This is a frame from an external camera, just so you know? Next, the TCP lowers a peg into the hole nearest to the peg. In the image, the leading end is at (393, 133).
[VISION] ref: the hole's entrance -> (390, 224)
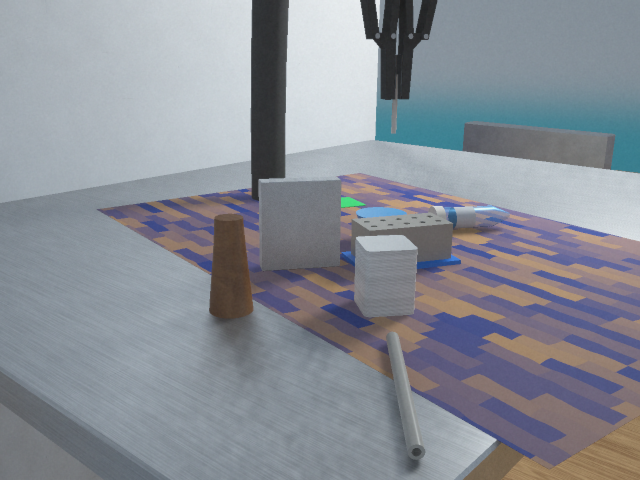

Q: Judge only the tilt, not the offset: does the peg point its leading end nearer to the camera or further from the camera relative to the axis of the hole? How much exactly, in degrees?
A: Hard to tell from this view: somewhere between 7.0° nearer and 24.0° further. I'd look again from closer, or from another side.

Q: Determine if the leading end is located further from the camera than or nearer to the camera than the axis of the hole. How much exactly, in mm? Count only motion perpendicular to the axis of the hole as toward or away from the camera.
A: Hard to tell from this view: probably between 7 mm nearer and 8 mm further. A closer look or another angle would help.
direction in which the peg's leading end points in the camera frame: [-0.01, 0.96, 0.29]
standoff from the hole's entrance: 86 mm
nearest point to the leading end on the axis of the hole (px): (394, 133)
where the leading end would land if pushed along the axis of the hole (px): (389, 224)
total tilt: 0.0°
